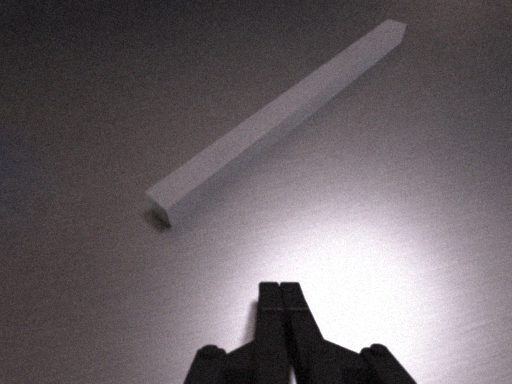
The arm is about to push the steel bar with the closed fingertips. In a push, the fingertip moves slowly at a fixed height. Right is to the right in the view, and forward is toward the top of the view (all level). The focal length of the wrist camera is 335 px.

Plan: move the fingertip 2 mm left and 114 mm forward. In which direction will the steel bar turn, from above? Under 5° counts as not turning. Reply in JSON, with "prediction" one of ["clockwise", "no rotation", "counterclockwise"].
{"prediction": "clockwise"}

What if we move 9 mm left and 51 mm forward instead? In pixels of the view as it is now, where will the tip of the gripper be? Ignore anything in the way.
(256, 201)

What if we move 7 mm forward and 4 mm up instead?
(278, 281)
